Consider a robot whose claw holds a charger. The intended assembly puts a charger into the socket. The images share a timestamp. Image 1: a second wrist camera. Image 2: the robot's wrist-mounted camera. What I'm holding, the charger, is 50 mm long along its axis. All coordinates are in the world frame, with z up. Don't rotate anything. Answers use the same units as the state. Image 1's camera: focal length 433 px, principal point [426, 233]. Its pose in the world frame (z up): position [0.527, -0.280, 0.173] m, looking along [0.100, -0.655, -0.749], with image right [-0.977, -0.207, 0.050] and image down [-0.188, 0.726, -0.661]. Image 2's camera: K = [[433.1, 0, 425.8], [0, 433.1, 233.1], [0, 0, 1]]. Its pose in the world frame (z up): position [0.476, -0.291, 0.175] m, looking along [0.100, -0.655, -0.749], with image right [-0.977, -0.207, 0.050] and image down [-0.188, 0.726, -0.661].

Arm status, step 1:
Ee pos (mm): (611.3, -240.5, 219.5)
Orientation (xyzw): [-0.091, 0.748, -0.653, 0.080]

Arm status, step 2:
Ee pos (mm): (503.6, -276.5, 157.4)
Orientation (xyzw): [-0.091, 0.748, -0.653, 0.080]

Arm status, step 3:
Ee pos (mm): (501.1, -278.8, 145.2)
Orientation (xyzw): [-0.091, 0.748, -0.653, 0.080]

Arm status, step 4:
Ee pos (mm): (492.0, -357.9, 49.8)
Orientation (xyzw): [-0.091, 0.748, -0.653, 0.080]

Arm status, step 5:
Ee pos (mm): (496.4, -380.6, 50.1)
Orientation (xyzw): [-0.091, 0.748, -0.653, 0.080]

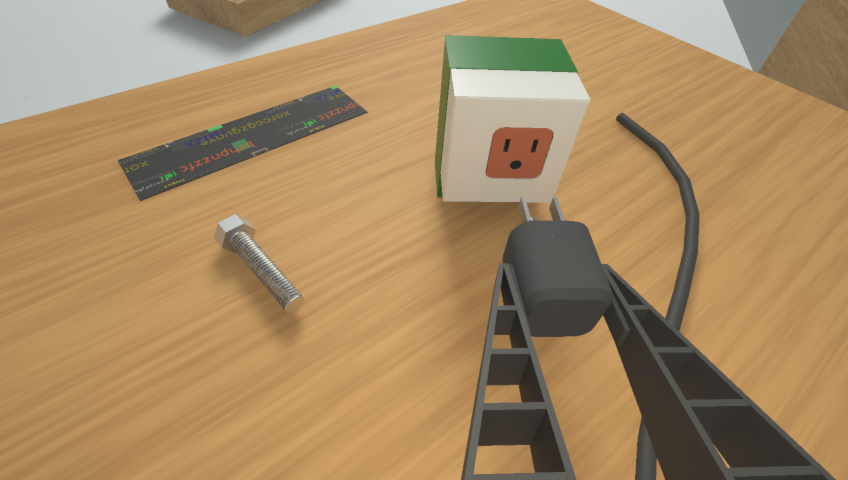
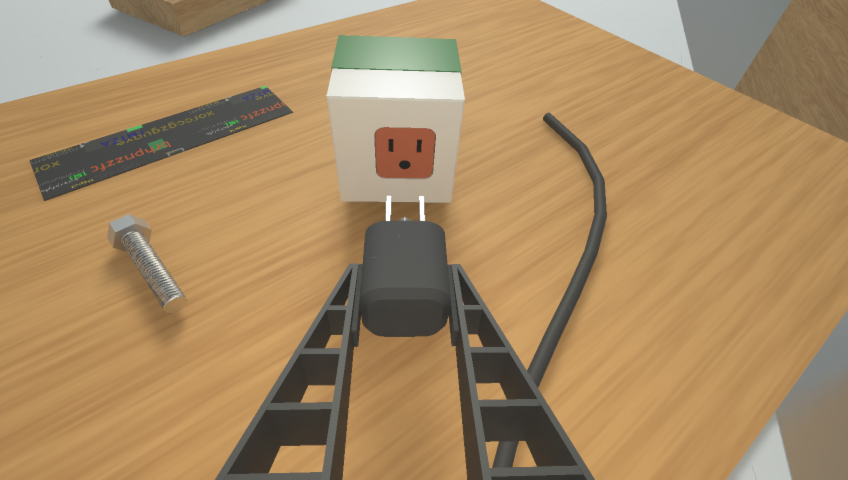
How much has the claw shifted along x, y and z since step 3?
(-4.7, -101.8, -95.1)

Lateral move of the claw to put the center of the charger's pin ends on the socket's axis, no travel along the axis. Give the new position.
(496.4, -380.6, 49.8)
